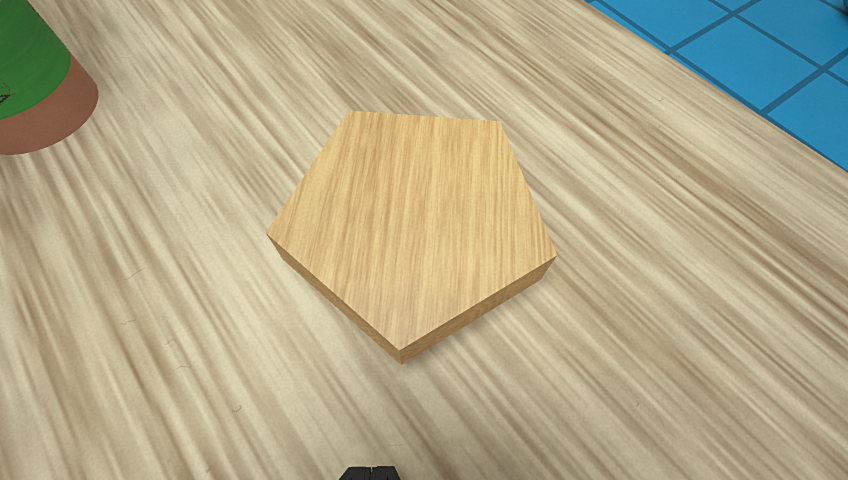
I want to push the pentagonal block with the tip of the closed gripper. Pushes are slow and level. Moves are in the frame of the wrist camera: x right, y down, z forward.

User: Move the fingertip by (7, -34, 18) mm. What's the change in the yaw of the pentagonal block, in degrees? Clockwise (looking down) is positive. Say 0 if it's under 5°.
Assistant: 0
